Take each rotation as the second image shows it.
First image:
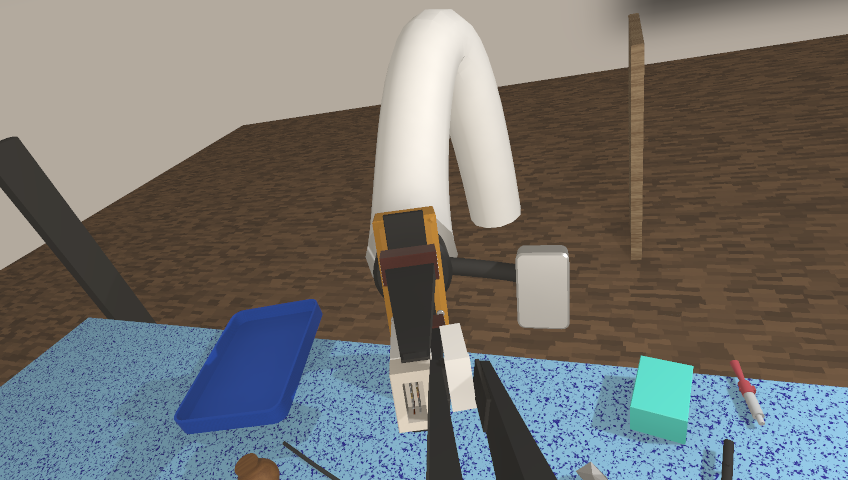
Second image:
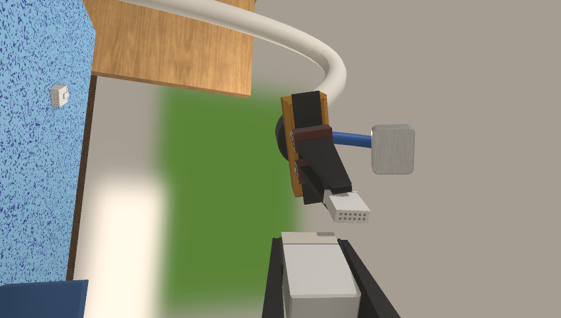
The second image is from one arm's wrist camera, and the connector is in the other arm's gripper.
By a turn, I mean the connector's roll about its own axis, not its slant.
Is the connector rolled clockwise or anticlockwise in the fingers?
clockwise

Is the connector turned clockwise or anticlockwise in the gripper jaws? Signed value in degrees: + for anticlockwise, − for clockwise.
-12

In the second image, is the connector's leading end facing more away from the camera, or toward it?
toward
